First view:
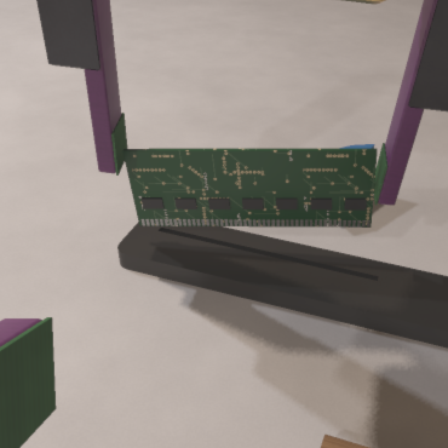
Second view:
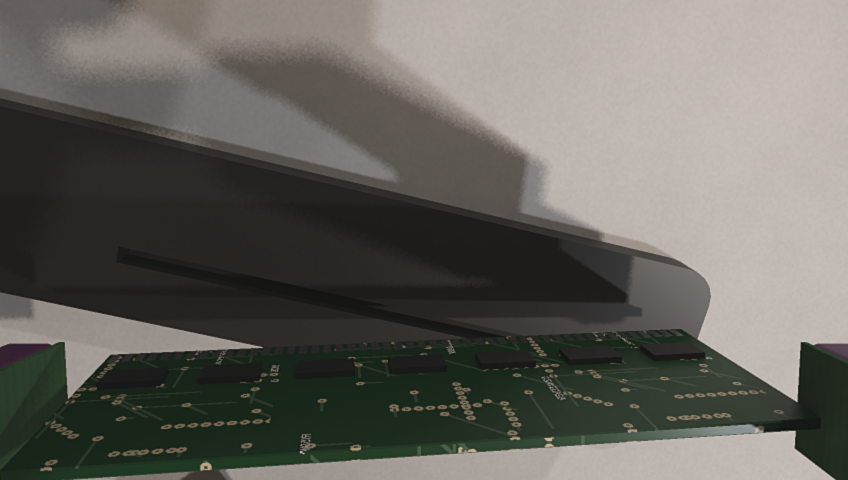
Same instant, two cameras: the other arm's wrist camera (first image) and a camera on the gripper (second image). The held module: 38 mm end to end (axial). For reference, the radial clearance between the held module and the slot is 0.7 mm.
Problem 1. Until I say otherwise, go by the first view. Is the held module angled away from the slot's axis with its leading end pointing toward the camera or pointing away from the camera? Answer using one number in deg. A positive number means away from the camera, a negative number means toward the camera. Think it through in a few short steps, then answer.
Leading end at (254, 225)
30 mm back along its center line: (249, 165)
If it were straight, that would be at (255, 164)
The difference has a component of 1.6 px toward the camera
At about 1.24 px/mm, that's 1.6 / 1.24 = 1.3 mm
Its rear end leans asin(1.3 / 30) = 2° that way, so its leading end points away from the camera
=> 2
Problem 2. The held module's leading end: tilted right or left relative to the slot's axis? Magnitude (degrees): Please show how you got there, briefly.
Leading end at (254, 225)
30 mm back along its center line: (249, 165)
If it were straight, that would be at (255, 164)
The difference has a component of 6.3 px left
At about 2.52 px/mm, that's 6.3 / 2.52 = 2.5 mm
Its rear end leans asin(2.5 / 30) = 5° that way, so its leading end points right
=> Right, 5°
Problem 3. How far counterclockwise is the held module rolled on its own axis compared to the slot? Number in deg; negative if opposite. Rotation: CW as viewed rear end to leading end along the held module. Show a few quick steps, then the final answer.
Across its leading end, its midline runs from (145, 225) to (364, 226)
Matched to the slot, that would run from (154, 209) to (363, 243)
So it's rolled about 14° counterclockwise
=> 14
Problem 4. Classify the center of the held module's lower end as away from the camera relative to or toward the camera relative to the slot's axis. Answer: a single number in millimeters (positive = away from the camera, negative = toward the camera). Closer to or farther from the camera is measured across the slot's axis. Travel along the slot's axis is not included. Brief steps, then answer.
The first view: leading end at (254, 225), slot at (264, 252)
The second view: leading end at (411, 344), slot at (384, 312)
Let g be the gap along the axis, d the offset away from the first view's camera, and s the offset to the right in the first view
s ≈ -4.8 mm
In the first view it looks 11.3 mm out along the axis: 0.79 g + 0.61 d + 0.01 s = 11.3
In the second view it looks 5.4 mm out along the axis: 0.33 g + 0.94 d + 0.11 s = 5.4
Solving: g = 13.0 mm, d = 1.7 mm
=> 1.7
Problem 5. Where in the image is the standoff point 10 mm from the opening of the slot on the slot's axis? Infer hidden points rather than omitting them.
(265, 234)
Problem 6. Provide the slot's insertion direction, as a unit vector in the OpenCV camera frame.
[-0.05, 0.81, 0.58]
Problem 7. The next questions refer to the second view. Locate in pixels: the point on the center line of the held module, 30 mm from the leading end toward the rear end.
(435, 421)
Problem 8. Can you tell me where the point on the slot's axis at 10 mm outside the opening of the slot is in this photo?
(383, 331)
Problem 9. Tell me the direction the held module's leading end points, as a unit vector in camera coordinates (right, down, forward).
[-0.13, -0.18, 0.97]
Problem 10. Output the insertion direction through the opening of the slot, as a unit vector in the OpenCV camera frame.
[-0.05, -0.23, 0.97]
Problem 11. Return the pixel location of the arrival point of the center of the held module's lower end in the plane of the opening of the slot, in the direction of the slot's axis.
(409, 319)
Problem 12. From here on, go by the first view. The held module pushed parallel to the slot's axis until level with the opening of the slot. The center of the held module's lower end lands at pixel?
(253, 249)
